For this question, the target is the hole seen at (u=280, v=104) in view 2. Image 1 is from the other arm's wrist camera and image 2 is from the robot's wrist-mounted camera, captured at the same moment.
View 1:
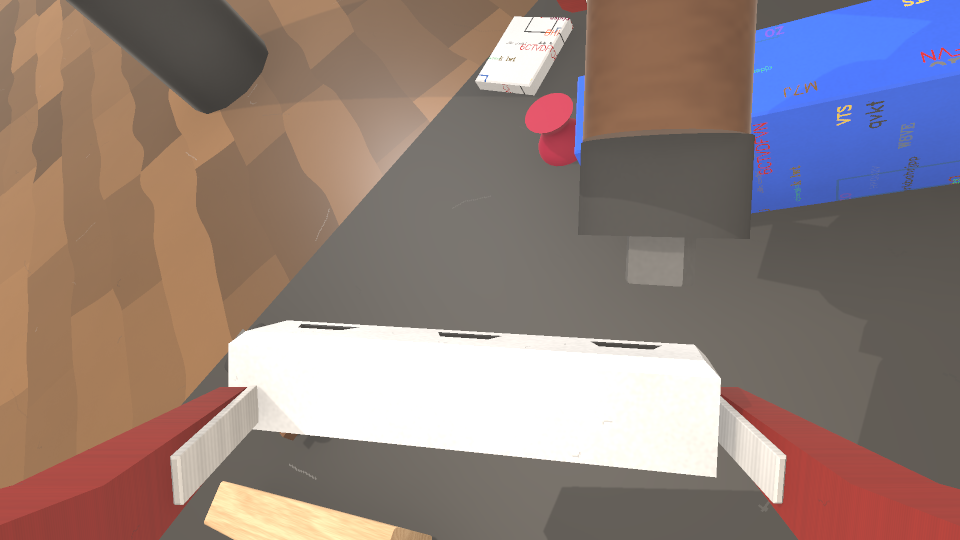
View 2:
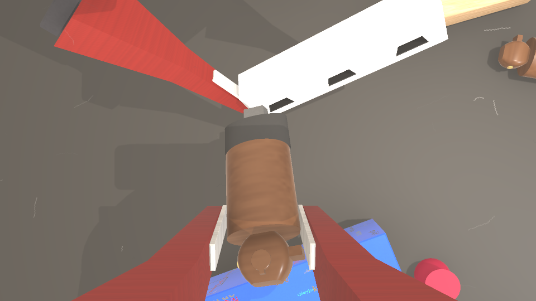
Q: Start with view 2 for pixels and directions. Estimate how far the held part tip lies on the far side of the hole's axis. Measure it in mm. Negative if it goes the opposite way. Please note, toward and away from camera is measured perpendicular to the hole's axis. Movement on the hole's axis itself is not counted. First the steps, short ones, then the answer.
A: View 2: leading end at (254, 109), hole at (280, 104)
View 1: leading end at (656, 284), hole at (625, 345)
Let g be the gap along the axis, d the offset away from view 2's camera, and s the offset to the right in view 2
s ≈ -9.9 mm
In view 2 it looks 0.5 mm out along the axis: 0.76 g + 0.65 d + 0.03 s = 0.5
In view 1 it looks 8.3 mm out along the axis: 0.98 g + 0.16 d + 0.08 s = 8.3
Solving: g = 11.2 mm, d = -11.9 mm
So: -11.9

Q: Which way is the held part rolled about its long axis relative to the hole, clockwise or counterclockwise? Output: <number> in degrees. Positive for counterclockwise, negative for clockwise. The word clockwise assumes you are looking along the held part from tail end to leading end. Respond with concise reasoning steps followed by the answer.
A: Across its leading end, its midline runs from (243, 112) to (265, 106)
Matched to the hole, that would run from (244, 113) to (264, 104)
So it's rolled about 16° clockwise
So: -16
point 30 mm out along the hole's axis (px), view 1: (632, 155)
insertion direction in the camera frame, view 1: [-0.02, 1.00, 0.06]
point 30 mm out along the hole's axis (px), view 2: (288, 168)
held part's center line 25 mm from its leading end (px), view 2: (258, 169)
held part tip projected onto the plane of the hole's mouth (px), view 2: (252, 86)
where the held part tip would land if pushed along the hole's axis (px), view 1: (653, 366)
